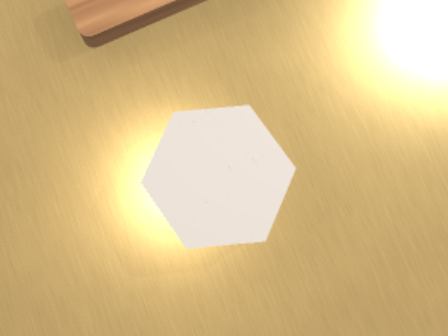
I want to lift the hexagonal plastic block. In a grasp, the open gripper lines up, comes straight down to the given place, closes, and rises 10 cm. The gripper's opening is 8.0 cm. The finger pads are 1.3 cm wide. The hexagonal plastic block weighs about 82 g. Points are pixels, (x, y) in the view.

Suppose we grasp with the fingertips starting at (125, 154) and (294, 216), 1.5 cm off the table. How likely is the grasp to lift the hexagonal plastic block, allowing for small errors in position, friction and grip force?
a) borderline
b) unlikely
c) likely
c
